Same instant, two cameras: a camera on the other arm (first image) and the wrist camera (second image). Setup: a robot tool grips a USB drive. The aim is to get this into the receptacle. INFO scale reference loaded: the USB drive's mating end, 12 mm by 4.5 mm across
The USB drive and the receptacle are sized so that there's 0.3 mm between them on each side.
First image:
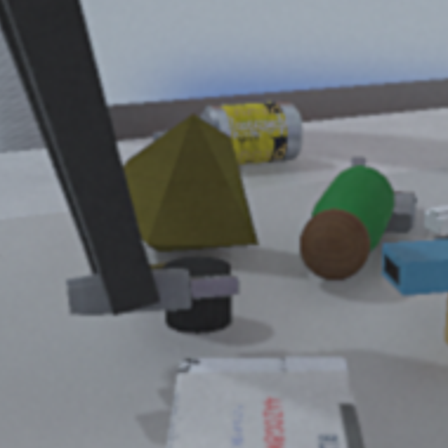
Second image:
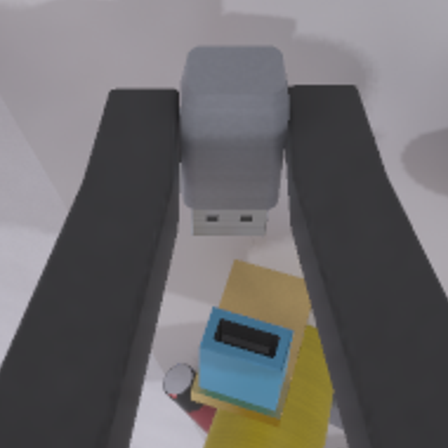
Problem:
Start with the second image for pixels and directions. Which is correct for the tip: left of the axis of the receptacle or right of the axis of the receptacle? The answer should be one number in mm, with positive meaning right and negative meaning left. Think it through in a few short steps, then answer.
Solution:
Tip at [228, 224], receptacle at [246, 338]
Gap along the axis ≈ 43.4 mm
Pushed straight in, it lands at [223, 334]
Its miss has a component of 23.7 px left
Scale that way ≈ 5.07 px/mm
Offset = 23.7 / 5.07 = 4.7 mm
=> -4.7
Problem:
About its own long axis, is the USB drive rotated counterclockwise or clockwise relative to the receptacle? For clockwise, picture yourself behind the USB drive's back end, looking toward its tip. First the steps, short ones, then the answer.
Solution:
Across its tip, its midline runs from [191, 224] to [265, 225]
Matched to the receptacle, that would run from [193, 215] to [263, 234]
So it's rolled about 17° counterclockwise
=> counterclockwise
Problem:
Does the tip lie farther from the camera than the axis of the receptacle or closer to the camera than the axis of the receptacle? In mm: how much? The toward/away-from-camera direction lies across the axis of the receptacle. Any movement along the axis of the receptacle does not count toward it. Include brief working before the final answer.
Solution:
The second image: tip at [228, 224], receptacle at [246, 338]
The first image: tip at [234, 284], receptacle at [391, 269]
Let g be the gap along the axis, d the offset away from the second image's camera, and s the offset to the right in the second image
s ≈ -4.7 mm
In the second image it looks 17.7 mm out along the axis: 0.4 g + 0.91 d + 0.03 s = 17.7
In the first image it looks 39.4 mm out along the axis: 0.94 g + 0.04 d + 0.33 s = 39.4
Solving: g = 43.5 mm, d = 0.5 mm
=> 0.5 mm farther
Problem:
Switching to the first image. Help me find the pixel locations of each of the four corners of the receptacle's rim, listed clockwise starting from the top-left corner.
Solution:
[384, 253], [400, 267], [399, 286], [383, 270]
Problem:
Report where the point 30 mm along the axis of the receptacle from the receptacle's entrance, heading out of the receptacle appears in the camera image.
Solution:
[282, 277]
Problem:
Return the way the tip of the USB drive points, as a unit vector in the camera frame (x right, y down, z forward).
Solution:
[0.95, -0.10, 0.28]
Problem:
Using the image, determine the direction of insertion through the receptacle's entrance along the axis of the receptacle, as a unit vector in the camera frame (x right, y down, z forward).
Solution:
[0.95, -0.10, 0.28]
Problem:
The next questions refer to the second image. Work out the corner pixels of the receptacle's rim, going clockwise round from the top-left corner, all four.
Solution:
[220, 317], [280, 336], [274, 358], [212, 340]
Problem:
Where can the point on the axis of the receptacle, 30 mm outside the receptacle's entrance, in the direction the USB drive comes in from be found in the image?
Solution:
[253, 267]
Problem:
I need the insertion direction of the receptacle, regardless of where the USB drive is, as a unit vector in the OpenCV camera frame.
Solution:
[0.04, 0.59, 0.81]
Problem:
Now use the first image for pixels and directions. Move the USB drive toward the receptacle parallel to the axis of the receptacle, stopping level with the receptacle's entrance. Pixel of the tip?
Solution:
[397, 272]
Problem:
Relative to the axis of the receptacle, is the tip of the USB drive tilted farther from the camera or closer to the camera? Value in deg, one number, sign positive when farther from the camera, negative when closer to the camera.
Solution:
0
